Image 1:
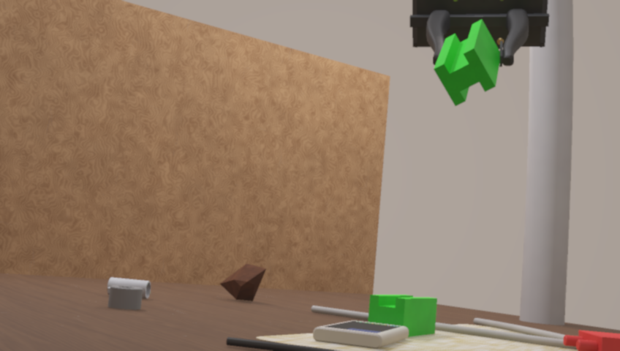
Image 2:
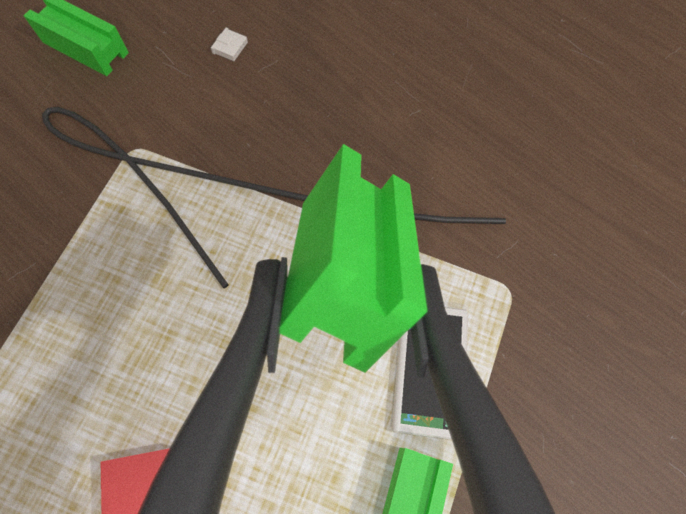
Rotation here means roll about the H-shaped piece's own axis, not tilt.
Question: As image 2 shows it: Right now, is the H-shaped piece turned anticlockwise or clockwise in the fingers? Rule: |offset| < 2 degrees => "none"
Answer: Clockwise
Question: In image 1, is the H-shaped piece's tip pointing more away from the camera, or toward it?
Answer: Toward
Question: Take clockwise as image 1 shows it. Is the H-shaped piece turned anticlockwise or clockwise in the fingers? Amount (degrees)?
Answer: 30 degrees anticlockwise
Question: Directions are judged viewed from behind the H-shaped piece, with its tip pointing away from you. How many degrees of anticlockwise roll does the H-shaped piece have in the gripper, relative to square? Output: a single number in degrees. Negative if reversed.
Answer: -30
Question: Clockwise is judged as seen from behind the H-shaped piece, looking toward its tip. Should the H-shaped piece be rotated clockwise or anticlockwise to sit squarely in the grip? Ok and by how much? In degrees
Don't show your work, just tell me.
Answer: 30 degrees anticlockwise
